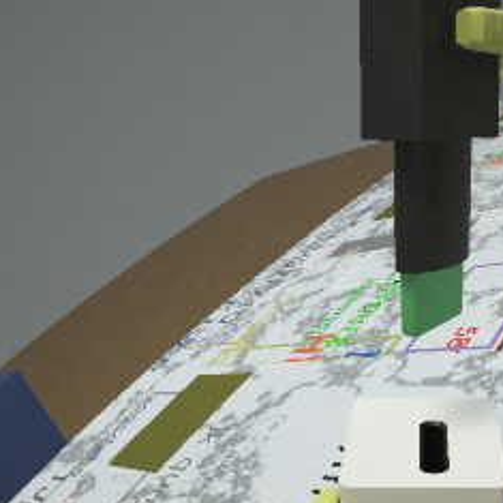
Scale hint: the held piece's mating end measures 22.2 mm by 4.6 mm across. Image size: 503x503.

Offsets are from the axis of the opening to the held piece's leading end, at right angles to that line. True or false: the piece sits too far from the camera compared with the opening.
True

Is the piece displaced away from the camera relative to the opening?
Yes

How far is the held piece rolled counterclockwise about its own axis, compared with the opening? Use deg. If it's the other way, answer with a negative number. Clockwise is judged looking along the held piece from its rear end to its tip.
-32

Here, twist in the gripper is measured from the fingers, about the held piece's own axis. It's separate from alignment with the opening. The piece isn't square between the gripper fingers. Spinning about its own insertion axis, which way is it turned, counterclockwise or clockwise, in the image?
counterclockwise

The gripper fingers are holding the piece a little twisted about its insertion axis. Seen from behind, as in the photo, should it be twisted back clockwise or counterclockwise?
Clockwise

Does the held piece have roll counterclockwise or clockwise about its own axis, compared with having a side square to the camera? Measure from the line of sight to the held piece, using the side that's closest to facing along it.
clockwise

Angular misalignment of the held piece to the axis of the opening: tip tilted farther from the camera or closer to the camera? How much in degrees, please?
closer, 2°
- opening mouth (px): (433, 445)
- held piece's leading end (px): (433, 323)
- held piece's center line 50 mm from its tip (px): (434, 104)
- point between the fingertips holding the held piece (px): (415, 31)
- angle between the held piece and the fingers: 90°
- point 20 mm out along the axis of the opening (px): (434, 370)

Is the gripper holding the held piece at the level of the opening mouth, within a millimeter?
no
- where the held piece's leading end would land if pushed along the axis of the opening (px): (432, 431)
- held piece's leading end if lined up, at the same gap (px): (434, 333)
